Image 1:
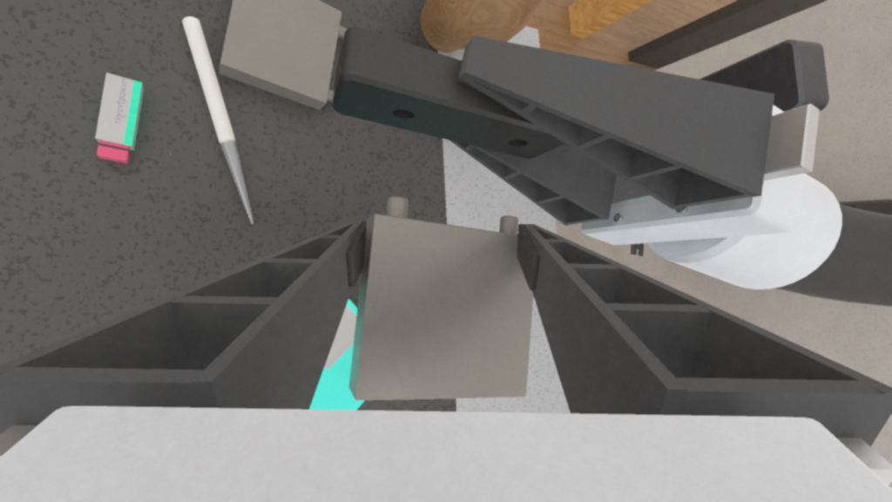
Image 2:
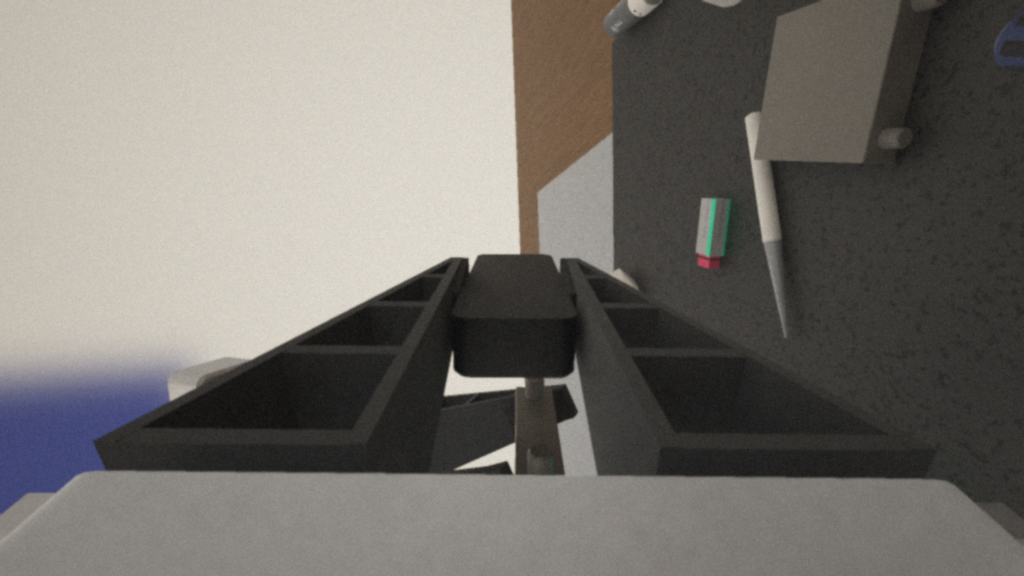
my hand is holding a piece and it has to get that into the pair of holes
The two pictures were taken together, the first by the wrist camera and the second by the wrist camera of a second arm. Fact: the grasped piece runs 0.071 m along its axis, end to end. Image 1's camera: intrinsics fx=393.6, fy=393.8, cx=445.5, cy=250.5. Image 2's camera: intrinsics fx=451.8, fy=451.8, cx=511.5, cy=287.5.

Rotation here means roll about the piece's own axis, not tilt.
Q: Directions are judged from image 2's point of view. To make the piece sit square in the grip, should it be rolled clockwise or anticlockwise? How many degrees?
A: 21 degrees clockwise

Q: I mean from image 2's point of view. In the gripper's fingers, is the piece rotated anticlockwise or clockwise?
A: anticlockwise

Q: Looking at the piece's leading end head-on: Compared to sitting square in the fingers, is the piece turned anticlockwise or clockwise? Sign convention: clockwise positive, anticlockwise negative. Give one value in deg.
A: -21

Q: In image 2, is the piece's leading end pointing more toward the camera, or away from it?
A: toward

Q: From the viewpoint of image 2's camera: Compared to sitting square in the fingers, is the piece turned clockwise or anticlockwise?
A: anticlockwise
